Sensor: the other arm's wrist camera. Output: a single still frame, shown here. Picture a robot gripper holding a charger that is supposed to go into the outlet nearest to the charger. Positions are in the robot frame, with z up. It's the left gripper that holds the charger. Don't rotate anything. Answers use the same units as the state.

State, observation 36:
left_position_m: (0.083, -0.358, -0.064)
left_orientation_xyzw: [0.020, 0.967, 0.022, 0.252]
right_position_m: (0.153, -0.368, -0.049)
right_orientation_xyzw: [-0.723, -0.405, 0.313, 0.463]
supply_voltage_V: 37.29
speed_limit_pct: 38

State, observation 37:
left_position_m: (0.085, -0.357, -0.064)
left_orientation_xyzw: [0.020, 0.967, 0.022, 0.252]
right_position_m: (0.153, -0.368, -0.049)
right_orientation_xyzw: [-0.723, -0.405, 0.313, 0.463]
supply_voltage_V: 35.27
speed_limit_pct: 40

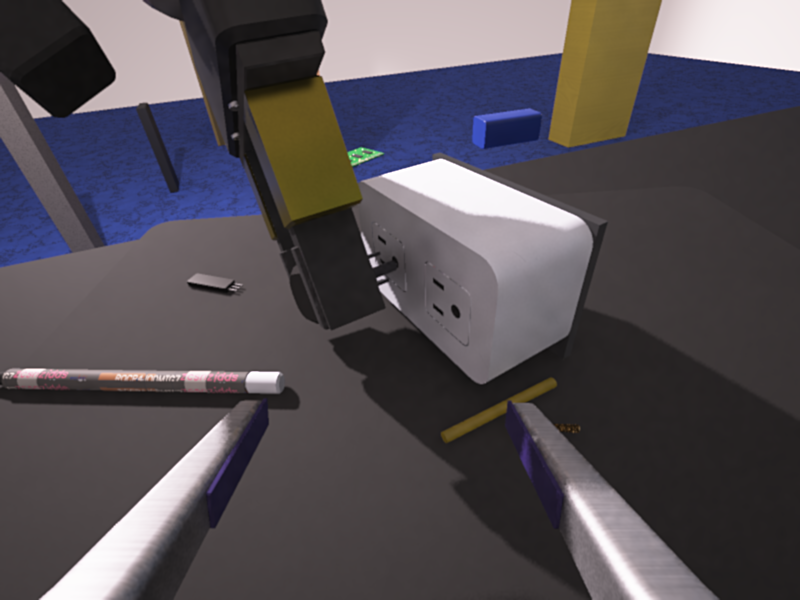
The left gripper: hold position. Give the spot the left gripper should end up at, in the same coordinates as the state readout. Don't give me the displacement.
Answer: (0.085, -0.357, -0.064)

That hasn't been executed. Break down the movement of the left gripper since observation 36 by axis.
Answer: (0.002, 0.001, 0.000)

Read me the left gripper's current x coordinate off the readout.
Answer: 0.085 m
